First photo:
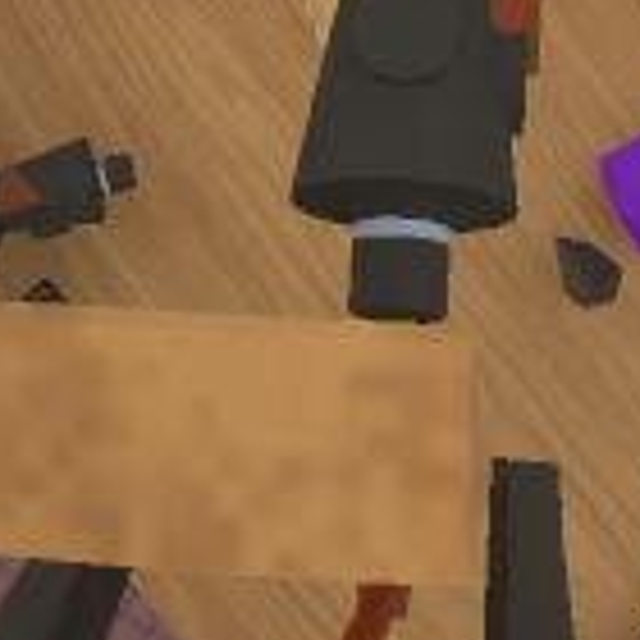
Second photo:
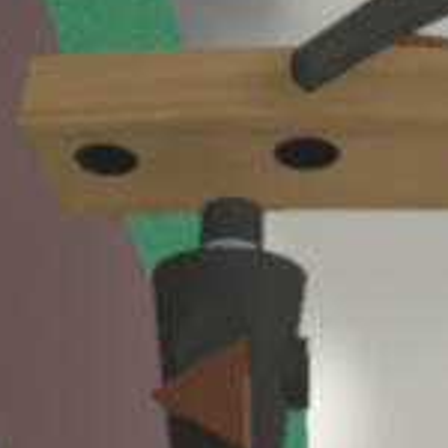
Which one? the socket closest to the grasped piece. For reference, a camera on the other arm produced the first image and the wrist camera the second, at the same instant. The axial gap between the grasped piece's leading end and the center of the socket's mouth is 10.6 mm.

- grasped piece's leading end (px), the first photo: x=397, y=316
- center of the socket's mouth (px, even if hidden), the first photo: x=388, y=400
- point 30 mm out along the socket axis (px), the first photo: x=404, y=117
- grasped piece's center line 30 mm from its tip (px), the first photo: x=414, y=63
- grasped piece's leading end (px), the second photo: x=233, y=211
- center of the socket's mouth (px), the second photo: x=306, y=154
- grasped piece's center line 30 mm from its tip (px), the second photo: x=227, y=379
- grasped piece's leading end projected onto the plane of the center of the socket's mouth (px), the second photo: x=236, y=157
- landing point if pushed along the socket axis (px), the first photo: x=393, y=411
